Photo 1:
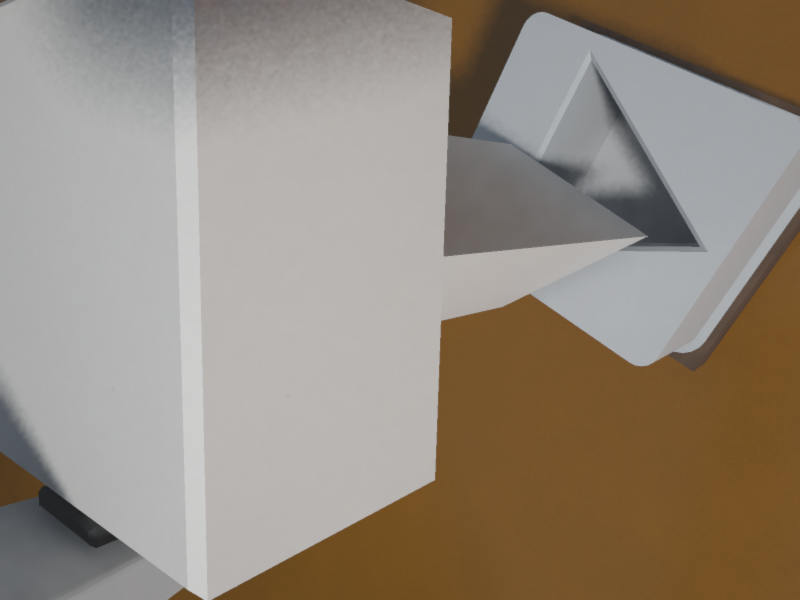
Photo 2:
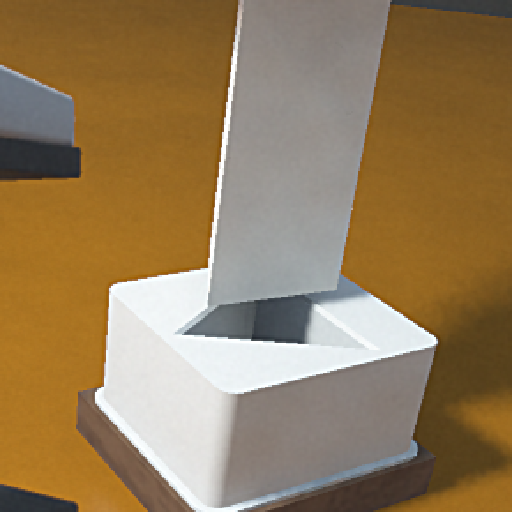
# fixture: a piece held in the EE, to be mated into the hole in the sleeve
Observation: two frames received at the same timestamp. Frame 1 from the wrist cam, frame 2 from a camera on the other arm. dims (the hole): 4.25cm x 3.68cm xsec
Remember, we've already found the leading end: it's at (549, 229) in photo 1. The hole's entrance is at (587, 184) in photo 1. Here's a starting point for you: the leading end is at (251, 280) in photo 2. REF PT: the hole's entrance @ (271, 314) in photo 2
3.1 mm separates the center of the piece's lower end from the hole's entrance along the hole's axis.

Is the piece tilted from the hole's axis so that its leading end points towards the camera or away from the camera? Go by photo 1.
towards
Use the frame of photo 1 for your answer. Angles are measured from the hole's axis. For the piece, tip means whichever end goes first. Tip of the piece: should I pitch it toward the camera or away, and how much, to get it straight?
Away, 1.9°
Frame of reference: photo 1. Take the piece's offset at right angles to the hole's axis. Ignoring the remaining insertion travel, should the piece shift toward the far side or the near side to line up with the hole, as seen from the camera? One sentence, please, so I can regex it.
It should shift toward the near side.
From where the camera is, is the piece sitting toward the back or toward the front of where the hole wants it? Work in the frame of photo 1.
back
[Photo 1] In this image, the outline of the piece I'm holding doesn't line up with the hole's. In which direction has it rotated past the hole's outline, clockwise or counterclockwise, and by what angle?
Counterclockwise, 26.2°.
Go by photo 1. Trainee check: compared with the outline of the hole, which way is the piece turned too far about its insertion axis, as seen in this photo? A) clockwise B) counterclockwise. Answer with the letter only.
B
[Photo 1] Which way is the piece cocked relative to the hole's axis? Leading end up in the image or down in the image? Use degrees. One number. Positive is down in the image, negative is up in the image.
-1.1
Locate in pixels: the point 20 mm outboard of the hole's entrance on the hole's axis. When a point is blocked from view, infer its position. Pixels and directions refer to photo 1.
(543, 179)
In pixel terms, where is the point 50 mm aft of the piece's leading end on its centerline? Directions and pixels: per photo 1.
(389, 239)
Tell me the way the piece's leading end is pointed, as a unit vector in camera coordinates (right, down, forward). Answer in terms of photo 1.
[0.64, -0.10, 0.76]
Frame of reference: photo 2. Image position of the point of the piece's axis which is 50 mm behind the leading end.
(282, 59)
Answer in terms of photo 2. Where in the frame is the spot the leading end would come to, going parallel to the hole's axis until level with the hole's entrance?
(249, 292)
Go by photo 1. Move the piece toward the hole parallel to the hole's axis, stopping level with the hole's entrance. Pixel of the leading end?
(555, 229)
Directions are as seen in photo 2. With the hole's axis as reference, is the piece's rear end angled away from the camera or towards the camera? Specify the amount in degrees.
away, 2.2°
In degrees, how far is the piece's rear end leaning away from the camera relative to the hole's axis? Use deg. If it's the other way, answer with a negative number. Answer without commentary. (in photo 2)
2.2
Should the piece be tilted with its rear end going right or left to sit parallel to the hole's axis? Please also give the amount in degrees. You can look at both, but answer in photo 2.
right, 0.2°
